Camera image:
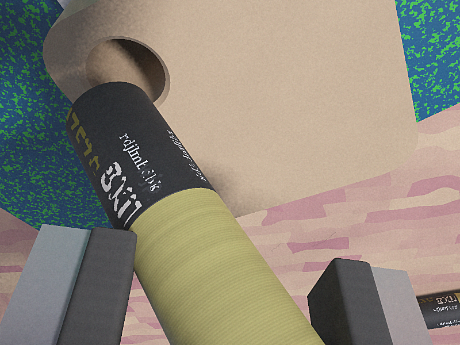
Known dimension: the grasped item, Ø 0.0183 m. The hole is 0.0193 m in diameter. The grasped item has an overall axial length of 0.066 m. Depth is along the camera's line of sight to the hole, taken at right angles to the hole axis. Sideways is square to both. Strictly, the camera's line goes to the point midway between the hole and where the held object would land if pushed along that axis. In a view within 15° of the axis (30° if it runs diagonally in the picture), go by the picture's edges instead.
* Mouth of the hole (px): (124, 78)
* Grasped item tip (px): (109, 117)
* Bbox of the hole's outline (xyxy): [84, 41, 164, 111]
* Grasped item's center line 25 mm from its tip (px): (160, 202)
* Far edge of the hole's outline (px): (114, 108)
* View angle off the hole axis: 34 degrees
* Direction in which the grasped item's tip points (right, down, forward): [-0.52, -0.67, 0.53]
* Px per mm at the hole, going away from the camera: 3.4
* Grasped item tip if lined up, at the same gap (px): (109, 122)
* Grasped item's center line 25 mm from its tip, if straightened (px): (77, 207)
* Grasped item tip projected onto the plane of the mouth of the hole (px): (125, 74)
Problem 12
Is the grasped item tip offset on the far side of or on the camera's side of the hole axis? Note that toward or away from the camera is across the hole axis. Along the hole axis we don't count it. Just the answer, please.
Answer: Camera's side
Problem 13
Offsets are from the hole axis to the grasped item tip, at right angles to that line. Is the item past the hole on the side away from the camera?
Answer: No
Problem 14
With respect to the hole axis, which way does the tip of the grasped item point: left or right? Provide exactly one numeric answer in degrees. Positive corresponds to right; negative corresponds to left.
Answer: -31
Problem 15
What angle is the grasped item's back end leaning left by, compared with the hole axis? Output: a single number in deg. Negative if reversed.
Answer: -31
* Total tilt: 32 degrees
